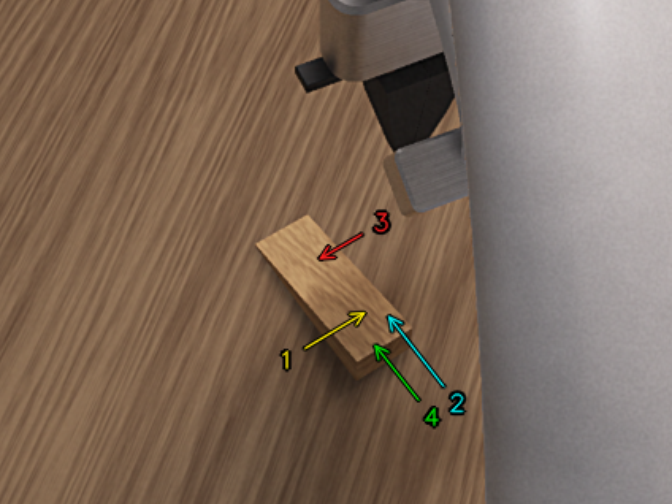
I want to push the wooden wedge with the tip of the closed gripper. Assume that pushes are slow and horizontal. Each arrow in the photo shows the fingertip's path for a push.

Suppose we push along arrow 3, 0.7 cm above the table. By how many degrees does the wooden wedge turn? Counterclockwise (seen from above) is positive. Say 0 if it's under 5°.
17

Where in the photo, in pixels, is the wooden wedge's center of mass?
[344, 306]

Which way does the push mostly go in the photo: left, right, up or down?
left
